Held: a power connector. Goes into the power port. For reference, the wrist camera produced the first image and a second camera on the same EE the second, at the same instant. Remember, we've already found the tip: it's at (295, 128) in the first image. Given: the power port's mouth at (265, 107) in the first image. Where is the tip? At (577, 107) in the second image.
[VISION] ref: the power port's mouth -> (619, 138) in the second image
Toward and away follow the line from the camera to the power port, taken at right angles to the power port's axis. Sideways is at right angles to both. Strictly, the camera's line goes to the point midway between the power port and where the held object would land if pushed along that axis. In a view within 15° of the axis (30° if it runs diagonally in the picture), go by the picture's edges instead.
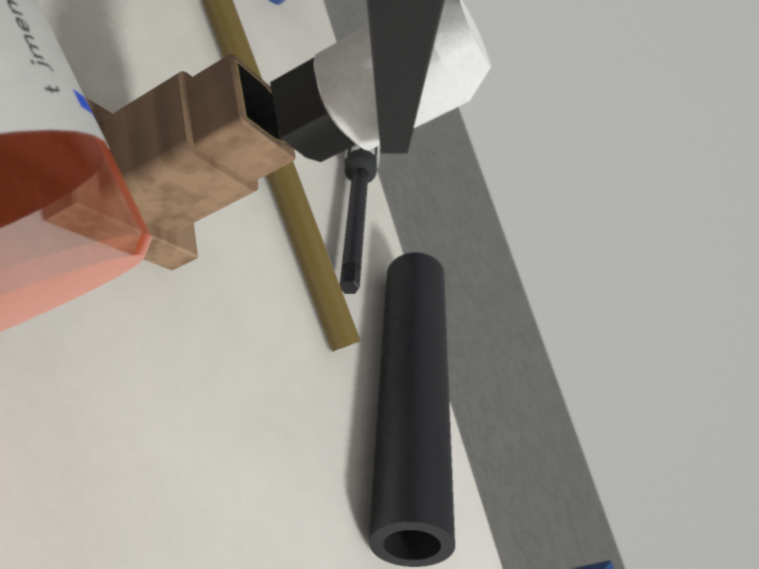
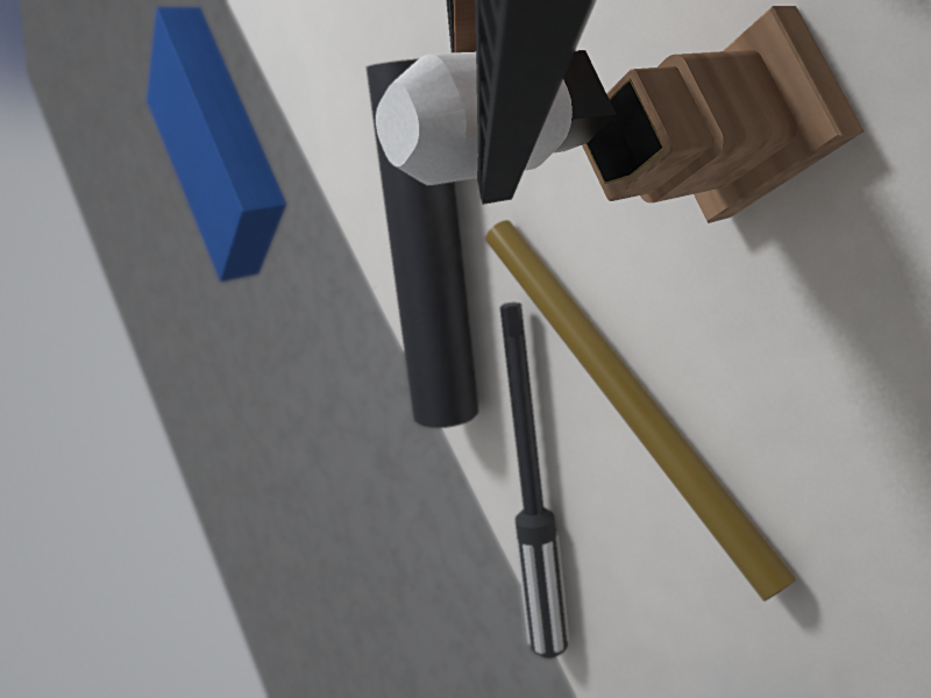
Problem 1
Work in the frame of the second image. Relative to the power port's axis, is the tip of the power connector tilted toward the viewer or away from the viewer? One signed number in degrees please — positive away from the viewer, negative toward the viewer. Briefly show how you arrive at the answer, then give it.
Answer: Tip at (577, 107)
30 mm back along its center line: (444, 120)
If it were straight, that would be at (445, 121)
The difference has a component of 0.6 px away from the viewer
At about 3.46 px/mm, that's 0.6 / 3.46 = 0.2 mm
Its back end leans asin(0.2 / 30) = 0° that way
Final answer: 0

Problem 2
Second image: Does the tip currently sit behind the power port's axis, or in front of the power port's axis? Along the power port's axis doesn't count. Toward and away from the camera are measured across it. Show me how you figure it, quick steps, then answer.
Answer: The second image: tip at (577, 107), power port at (619, 138)
The first image: tip at (295, 128), power port at (265, 107)
Let g be the gap along the axis, d the offset away from the second image's camera, and s the offset downward in the second image
s ≈ -6.5 mm
In the second image it looks 7.0 mm out along the axis: 0.68 g + 0.73 d + 0.02 s = 7.0
In the first image it looks 6.2 mm across the axis (down is positive): 0.95 d - 0.31 s = 6.2
Solving: g = 5.8 mm, d = 4.4 mm
Final answer: Behind

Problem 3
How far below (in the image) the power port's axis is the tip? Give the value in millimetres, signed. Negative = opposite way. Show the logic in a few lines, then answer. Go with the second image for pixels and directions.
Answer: Tip at (577, 107), power port at (619, 138)
Gap along the axis ≈ 5.7 mm
Pushed straight in, it lands at (599, 104)
Its miss has a component of 35.7 px toward the top of the picture
Scale that way ≈ 5.53 px/mm
Offset = 35.7 / 5.53 = 6.5 mm
Final answer: -6.5
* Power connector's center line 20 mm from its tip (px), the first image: (383, 82)
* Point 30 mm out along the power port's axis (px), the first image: (391, 36)
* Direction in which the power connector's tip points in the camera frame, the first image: [-0.87, 0.35, 0.35]
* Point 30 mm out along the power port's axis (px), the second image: (493, 156)
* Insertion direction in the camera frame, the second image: [0.81, -0.25, 0.54]
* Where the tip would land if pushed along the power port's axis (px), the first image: (272, 140)
